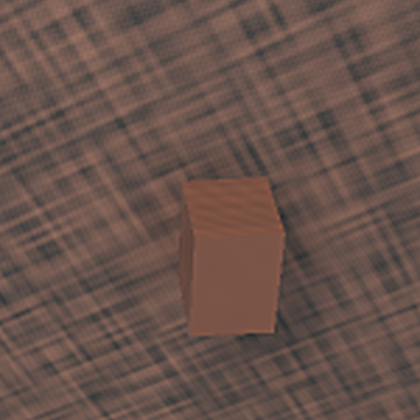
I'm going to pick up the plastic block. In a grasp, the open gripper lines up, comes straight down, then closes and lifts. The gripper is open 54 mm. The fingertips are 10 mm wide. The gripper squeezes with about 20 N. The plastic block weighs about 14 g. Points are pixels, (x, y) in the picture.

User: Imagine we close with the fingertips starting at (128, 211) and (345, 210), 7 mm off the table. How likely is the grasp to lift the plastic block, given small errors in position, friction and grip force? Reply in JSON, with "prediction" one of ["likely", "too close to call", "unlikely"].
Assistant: {"prediction": "likely"}
